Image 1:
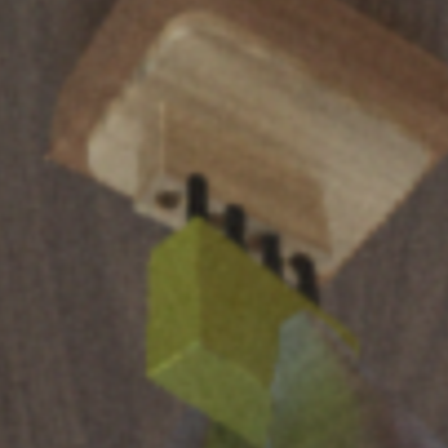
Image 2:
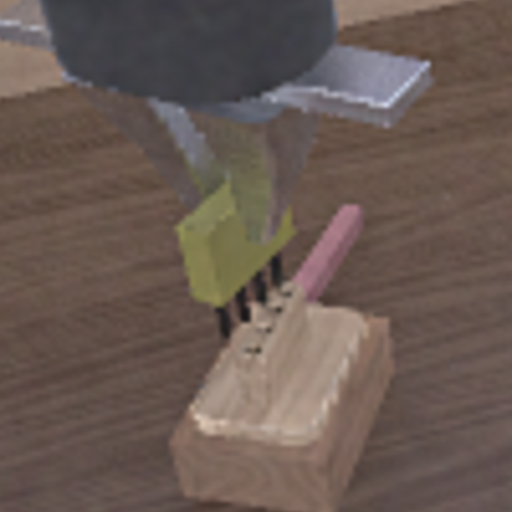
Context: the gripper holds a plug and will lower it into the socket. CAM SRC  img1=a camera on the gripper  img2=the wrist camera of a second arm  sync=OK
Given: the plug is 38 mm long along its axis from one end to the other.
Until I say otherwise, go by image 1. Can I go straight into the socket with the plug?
No. Roll the plug 14° counterclockwise, as seen from its back end. Shift the plug 2.6 mm left and 3.2 mm away from the camera. Then push it straight in.
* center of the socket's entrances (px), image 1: (236, 233)
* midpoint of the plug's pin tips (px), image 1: (252, 225)
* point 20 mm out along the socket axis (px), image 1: (241, 326)
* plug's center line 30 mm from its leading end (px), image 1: (263, 374)
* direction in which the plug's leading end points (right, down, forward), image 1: [-0.06, -0.56, 0.83]
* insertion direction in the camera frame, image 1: [-0.06, -0.56, 0.83]
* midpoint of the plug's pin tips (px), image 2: (254, 311)
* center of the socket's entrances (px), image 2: (269, 318)
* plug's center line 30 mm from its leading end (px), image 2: (236, 219)
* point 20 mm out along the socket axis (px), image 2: (258, 259)
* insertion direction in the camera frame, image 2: [0.07, 0.82, 0.56]
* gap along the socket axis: 2.1 mm
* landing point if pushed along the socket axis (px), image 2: (255, 316)
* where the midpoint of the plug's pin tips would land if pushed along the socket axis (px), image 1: (252, 216)
